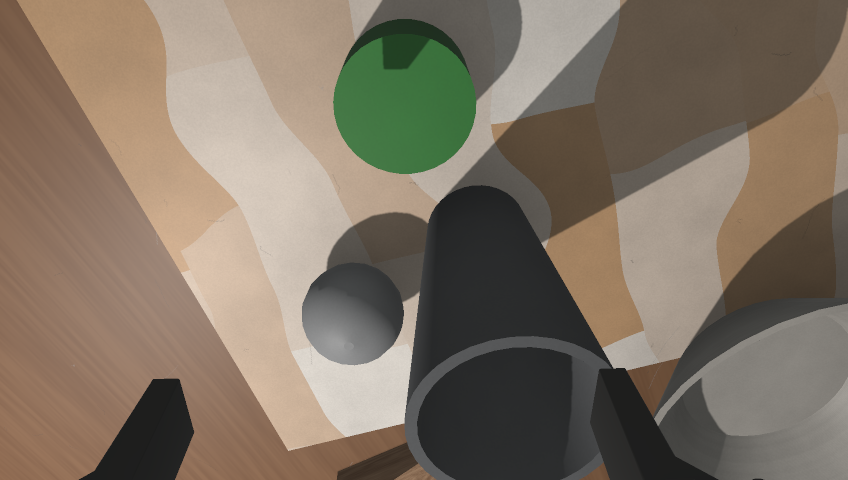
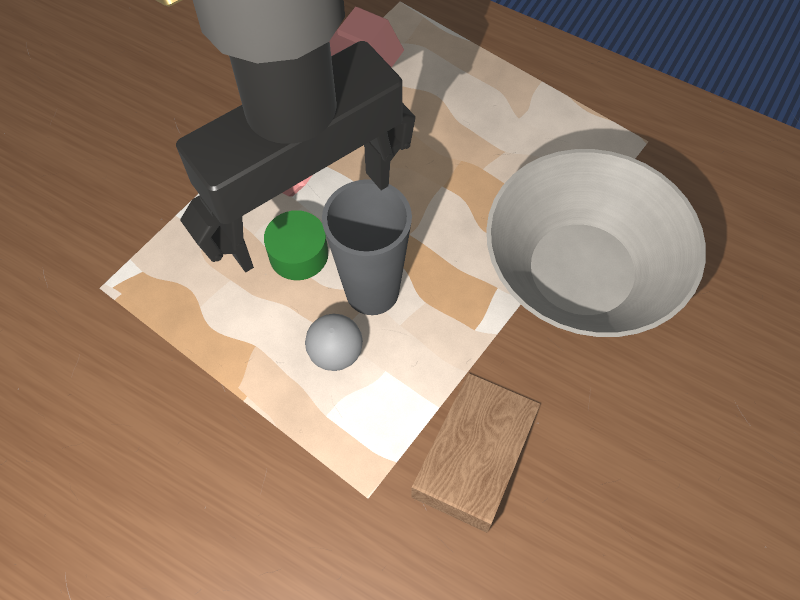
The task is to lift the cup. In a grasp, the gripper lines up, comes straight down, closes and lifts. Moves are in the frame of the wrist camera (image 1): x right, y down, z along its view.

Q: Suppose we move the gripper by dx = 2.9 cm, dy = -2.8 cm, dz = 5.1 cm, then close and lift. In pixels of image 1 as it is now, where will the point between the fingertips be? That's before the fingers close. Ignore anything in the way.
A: (486, 277)

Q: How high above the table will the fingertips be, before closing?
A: 6.2 cm

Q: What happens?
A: It's held firmly, and lifts cleanly.
